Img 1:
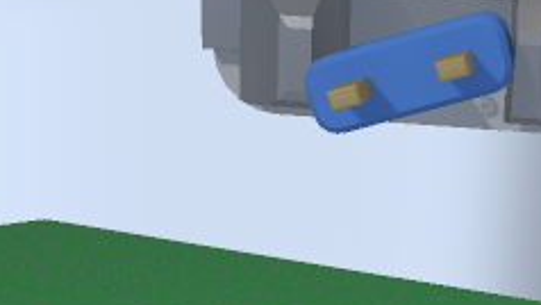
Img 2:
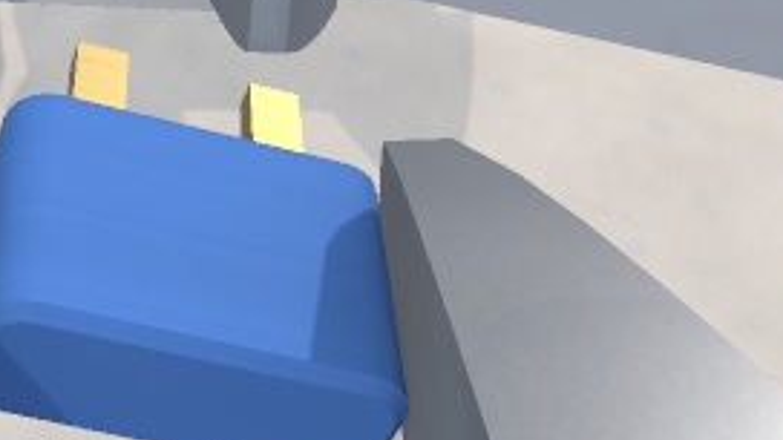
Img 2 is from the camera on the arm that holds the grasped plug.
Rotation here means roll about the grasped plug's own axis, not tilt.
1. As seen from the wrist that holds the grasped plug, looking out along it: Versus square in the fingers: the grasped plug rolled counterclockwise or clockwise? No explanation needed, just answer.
Clockwise
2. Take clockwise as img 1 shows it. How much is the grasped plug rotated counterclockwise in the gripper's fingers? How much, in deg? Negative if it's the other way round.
19
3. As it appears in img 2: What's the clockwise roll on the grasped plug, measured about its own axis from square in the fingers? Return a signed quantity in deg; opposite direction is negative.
19
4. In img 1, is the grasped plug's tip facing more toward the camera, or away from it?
Toward
